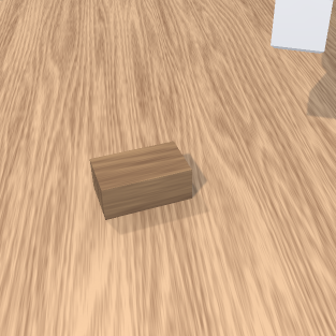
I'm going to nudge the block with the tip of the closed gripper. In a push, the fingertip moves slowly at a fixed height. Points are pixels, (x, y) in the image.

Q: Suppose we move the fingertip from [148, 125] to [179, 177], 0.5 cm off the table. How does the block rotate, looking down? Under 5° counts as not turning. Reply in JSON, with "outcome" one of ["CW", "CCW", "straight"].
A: {"outcome": "CW"}

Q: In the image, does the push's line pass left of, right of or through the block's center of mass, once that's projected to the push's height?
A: Right of it

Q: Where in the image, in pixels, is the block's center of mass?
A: [141, 178]

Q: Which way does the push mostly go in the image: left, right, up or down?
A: down
